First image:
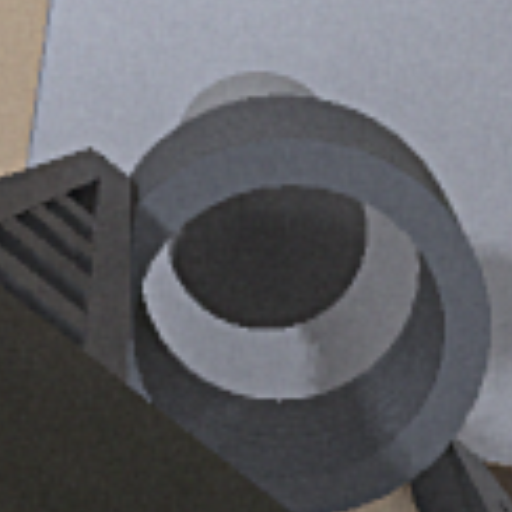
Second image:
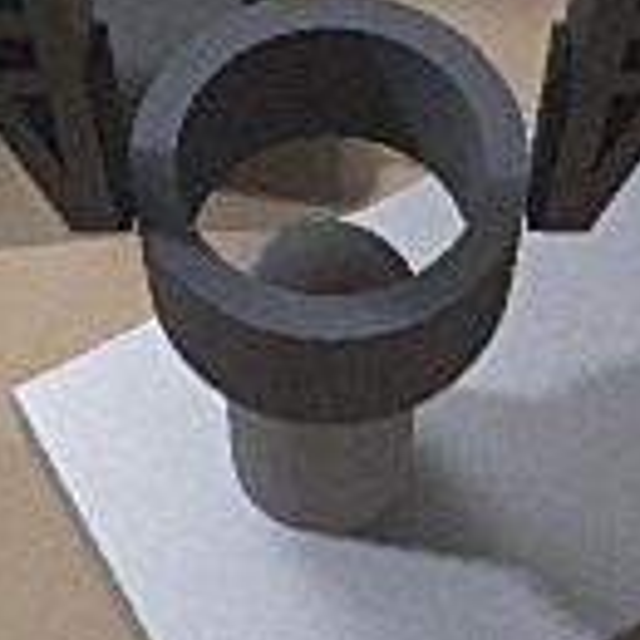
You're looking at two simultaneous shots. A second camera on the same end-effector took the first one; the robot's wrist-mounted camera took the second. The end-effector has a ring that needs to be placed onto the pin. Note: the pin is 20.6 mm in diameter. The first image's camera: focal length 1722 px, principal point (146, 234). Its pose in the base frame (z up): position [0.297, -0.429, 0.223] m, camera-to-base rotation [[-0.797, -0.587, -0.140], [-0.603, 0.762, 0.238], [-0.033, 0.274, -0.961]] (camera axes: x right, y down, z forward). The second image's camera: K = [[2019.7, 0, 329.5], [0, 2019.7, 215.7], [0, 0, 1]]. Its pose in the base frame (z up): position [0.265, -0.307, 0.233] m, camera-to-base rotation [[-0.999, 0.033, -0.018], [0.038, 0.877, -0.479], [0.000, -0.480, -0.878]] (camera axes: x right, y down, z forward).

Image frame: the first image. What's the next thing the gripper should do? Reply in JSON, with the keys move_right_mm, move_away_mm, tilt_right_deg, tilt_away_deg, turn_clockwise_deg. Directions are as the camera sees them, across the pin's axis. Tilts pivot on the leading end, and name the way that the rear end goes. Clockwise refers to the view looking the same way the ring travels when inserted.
{"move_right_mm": -0.8, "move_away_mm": -0.6, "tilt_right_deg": 0, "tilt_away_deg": 0, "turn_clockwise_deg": 0}
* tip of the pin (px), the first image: (266, 235)
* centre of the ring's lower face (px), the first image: (279, 270)
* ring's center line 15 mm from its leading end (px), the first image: (286, 320)
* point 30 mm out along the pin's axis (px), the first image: (278, 331)
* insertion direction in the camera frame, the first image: [0.03, -0.27, 0.96]
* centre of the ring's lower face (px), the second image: (329, 257)
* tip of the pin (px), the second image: (319, 309)
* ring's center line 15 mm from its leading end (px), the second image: (330, 179)
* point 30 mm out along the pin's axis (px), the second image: (318, 156)
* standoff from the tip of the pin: 10.7 mm
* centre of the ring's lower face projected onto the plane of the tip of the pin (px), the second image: (329, 307)
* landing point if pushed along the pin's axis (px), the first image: (275, 239)
